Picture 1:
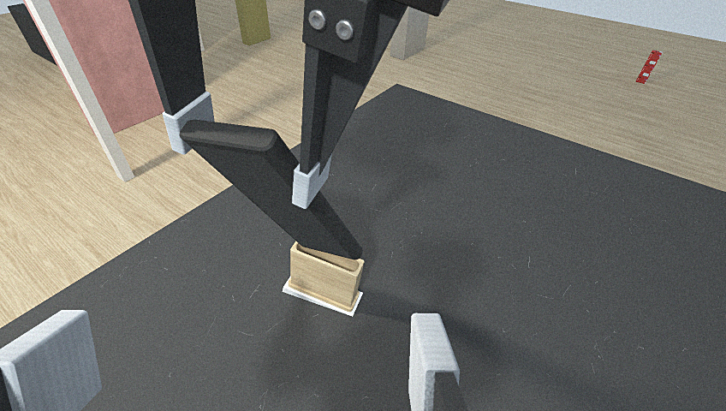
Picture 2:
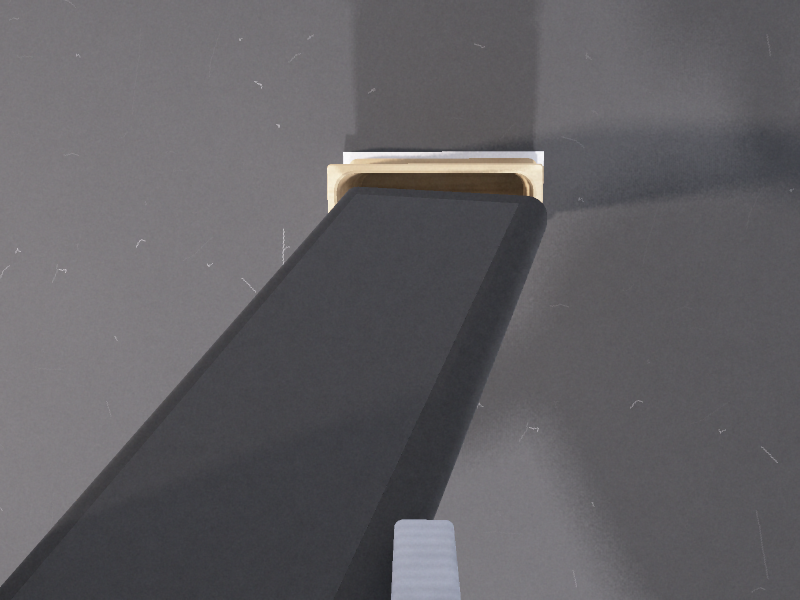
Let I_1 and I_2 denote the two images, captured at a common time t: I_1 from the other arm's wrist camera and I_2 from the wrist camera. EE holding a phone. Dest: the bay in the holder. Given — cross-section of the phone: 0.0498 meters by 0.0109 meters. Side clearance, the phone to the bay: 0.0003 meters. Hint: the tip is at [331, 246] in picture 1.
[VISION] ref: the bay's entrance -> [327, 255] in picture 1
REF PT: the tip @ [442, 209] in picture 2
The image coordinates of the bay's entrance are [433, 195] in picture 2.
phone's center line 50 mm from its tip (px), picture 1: [304, 218]
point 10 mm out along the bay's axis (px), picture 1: [328, 246]
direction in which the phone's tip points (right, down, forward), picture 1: [0.25, 0.45, 0.86]
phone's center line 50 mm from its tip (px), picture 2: [365, 332]
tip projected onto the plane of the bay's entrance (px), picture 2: [445, 207]
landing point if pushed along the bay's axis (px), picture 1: [329, 259]
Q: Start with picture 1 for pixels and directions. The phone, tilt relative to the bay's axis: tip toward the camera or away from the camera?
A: away
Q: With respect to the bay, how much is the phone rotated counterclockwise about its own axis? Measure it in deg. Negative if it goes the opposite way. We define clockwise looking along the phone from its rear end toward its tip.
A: 1
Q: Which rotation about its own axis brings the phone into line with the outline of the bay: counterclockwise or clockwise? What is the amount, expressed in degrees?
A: clockwise, 1 degree
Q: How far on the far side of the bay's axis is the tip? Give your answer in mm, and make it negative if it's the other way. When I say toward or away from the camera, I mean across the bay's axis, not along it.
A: -4
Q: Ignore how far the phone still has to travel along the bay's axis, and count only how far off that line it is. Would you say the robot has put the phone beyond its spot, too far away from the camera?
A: No
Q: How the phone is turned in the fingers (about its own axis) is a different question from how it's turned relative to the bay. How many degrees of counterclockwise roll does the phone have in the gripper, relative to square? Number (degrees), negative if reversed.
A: 6
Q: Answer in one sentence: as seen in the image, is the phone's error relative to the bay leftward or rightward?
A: Its error is rightward.
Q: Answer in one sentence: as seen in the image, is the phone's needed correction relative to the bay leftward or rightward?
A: Its needed correction is leftward.
